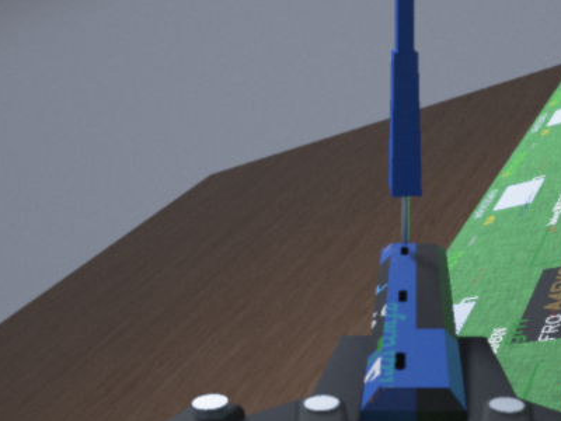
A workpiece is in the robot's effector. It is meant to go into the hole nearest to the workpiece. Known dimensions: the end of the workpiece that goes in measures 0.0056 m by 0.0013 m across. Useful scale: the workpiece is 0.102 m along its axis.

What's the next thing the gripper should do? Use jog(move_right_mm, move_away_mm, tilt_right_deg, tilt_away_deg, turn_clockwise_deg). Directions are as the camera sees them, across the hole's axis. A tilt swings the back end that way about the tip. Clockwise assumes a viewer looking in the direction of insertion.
jog(-0.1, -0.1, 0, 0, 5)
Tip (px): (404, 241)
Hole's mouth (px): (404, 250)
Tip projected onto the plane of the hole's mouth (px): (404, 250)
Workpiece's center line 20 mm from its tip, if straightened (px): (404, 151)
